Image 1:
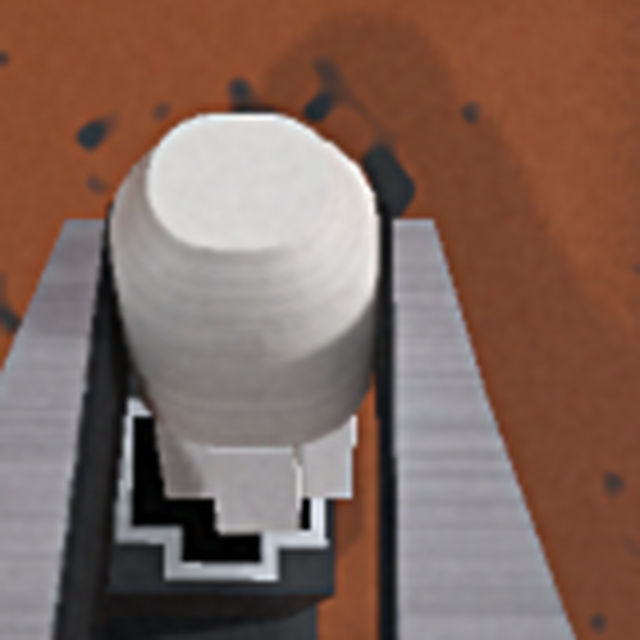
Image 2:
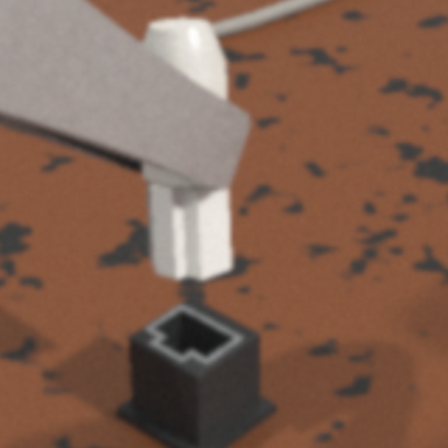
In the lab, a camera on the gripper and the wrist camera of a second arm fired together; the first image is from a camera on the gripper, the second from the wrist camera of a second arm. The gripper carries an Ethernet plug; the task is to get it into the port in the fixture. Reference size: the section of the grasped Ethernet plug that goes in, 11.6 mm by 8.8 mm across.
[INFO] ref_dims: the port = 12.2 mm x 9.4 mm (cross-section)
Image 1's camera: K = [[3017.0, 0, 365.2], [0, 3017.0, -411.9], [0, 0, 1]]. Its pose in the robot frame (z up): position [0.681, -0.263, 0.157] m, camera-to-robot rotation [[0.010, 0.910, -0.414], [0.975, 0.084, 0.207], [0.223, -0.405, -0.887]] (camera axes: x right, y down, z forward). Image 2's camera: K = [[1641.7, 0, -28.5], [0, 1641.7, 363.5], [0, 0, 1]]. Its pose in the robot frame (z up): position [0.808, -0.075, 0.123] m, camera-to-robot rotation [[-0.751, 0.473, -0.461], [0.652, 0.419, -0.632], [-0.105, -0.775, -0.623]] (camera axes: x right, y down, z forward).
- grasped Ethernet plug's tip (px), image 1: (260, 446)
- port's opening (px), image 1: (222, 473)
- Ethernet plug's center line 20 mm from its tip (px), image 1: (251, 323)
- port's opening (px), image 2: (193, 333)
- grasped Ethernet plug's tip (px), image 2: (190, 268)
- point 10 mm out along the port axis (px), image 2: (192, 285)
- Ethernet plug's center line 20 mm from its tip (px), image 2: (184, 147)
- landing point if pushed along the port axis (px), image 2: (192, 334)
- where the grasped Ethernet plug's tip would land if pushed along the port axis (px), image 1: (221, 477)
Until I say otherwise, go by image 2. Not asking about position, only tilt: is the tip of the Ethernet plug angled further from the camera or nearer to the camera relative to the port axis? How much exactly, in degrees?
17 degrees nearer
